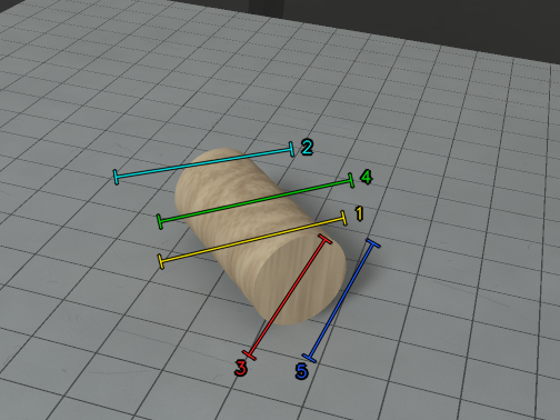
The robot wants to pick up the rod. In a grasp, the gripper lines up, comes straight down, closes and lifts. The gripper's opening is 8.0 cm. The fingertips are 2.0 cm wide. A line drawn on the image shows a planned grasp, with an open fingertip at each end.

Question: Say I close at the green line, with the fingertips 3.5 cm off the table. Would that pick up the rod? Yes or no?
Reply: No
